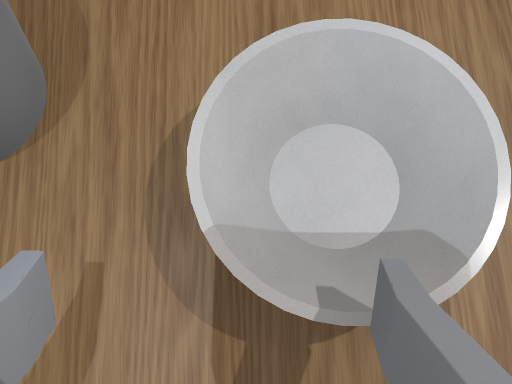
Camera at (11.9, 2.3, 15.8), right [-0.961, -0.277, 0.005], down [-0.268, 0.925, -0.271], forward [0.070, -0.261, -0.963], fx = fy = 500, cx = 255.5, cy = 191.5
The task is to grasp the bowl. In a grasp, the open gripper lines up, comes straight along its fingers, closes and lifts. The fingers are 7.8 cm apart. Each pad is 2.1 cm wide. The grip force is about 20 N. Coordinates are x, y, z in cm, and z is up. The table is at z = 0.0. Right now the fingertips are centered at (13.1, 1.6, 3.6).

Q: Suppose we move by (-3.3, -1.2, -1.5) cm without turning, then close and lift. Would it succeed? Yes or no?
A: No

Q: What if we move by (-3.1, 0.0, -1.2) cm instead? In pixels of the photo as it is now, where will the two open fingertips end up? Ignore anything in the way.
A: (178, 325) and (479, 332)

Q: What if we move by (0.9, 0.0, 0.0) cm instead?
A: (14, 277) and (336, 284)

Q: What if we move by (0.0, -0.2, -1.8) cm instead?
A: (78, 287) and (360, 294)

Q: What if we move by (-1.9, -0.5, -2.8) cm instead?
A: (153, 298) and (417, 304)

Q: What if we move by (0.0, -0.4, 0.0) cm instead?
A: (57, 271) and (378, 278)

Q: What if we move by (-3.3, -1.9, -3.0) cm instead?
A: (214, 265) and (471, 271)
